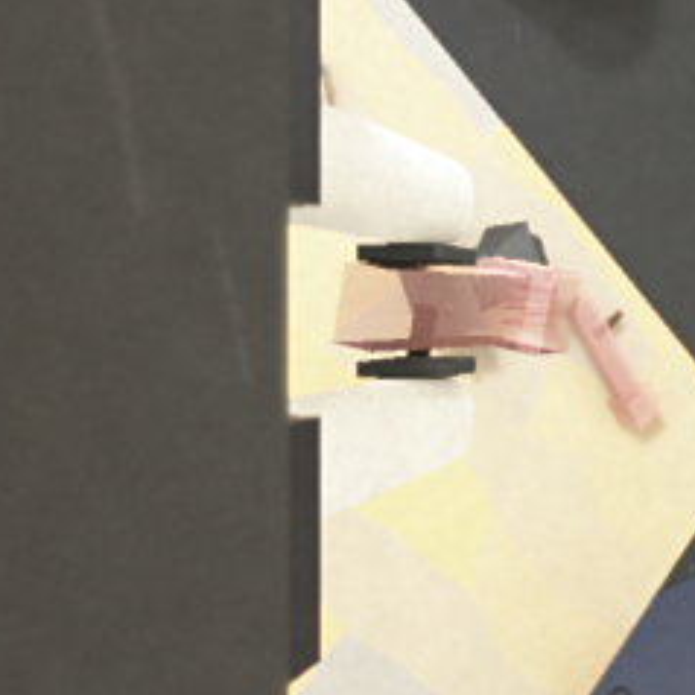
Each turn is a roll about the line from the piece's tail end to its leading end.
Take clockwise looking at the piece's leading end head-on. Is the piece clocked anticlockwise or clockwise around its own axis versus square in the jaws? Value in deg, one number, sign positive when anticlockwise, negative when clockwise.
12
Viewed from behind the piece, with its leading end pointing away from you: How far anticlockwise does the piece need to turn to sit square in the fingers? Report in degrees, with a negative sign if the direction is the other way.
12
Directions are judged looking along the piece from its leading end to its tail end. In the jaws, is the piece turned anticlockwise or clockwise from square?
anticlockwise
